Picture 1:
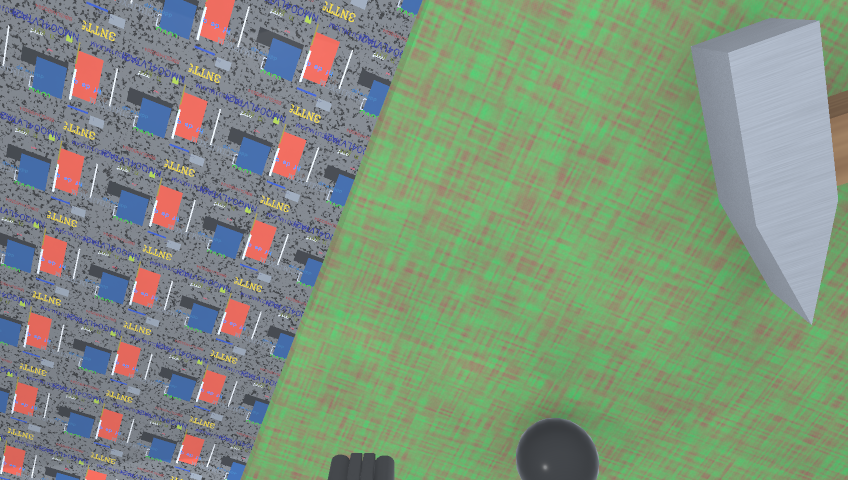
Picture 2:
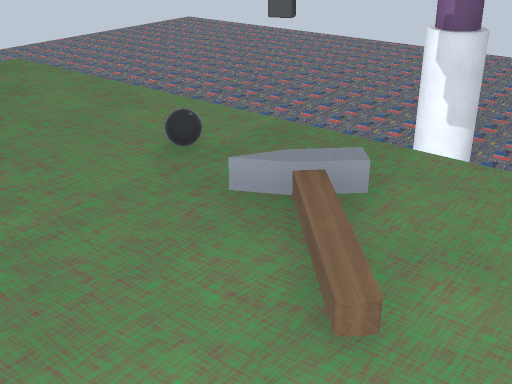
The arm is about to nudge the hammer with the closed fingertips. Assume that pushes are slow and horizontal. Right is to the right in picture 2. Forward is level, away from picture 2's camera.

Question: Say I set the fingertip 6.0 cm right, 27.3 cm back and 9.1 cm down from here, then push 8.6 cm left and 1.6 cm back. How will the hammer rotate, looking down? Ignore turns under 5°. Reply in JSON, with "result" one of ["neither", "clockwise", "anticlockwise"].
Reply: {"result": "clockwise"}

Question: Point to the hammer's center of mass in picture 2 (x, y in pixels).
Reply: (312, 176)
